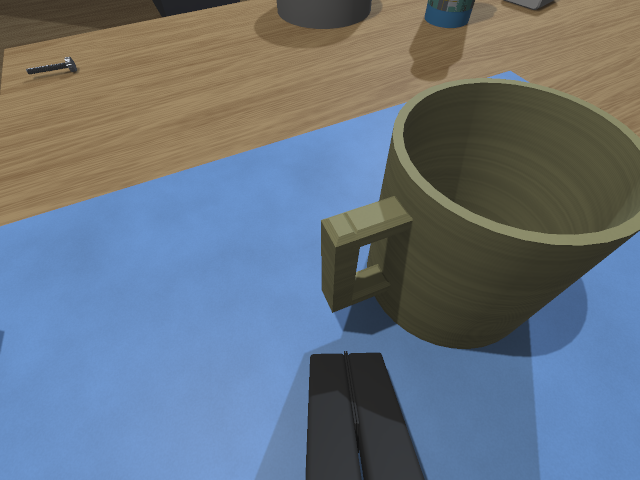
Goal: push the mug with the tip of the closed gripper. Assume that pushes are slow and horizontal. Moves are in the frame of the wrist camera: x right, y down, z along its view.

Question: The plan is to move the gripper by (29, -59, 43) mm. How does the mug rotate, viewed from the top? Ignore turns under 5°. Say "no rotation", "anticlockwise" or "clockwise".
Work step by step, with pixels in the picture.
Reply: The push goes from (345, 362) to (393, 223).
In the picture, it goes mostly up.
The center of mass is at (456, 236). Projected to the push's height, it's at (443, 260).
The push's line passes left of the center of mass.
Pushing up, left of the center of mass, turns it clockwise.
Answer: clockwise

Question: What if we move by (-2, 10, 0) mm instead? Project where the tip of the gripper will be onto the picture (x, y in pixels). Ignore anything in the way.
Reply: (340, 385)
